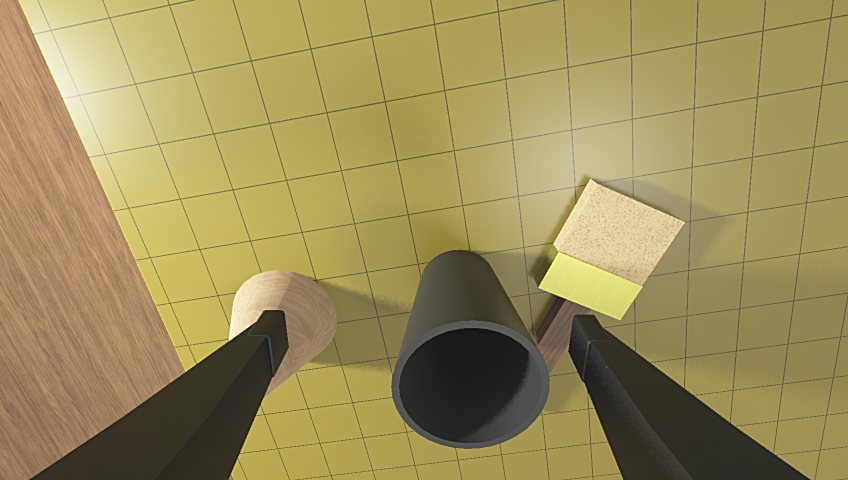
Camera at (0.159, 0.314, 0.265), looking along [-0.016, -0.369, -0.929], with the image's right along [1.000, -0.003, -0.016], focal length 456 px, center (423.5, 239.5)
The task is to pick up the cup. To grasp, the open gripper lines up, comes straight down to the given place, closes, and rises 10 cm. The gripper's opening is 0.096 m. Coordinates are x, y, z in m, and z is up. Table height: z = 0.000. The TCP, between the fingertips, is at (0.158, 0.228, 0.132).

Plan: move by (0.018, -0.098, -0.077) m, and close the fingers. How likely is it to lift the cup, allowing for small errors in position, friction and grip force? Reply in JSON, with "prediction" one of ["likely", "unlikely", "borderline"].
{"prediction": "unlikely"}

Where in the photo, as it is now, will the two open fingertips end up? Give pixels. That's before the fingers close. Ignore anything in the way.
(376, 402) and (543, 405)
